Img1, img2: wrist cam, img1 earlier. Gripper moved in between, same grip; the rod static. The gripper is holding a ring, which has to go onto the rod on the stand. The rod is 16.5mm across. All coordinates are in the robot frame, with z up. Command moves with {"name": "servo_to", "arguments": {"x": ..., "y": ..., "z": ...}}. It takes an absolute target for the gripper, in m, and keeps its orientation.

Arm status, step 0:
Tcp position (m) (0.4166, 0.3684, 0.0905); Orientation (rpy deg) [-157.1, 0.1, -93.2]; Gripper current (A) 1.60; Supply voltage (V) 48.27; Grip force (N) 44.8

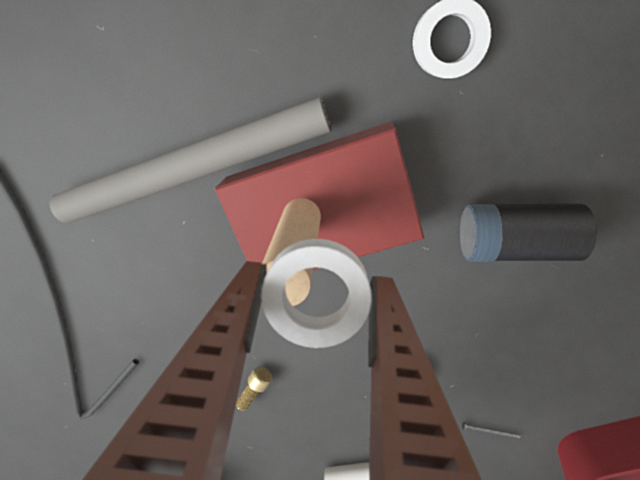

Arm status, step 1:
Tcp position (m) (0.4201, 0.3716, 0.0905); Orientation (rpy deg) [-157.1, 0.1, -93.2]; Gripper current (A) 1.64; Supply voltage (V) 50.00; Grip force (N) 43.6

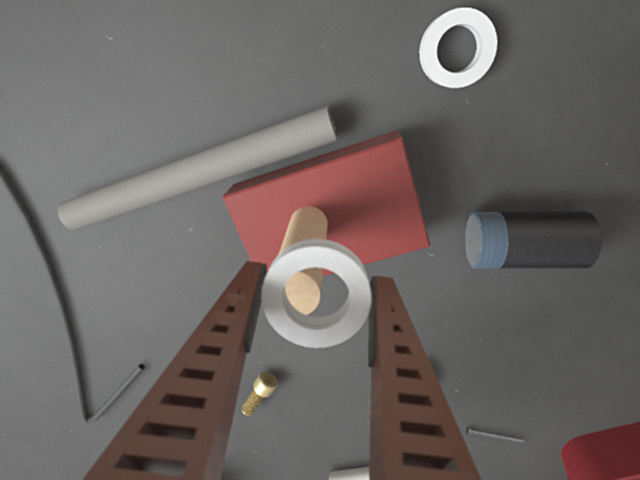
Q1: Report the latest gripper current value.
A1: 1.64 A

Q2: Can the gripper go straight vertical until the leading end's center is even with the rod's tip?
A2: {"name": "servo_to", "arguments": {"x": 0.4201, "y": 0.3716, "z": 0.0816}}
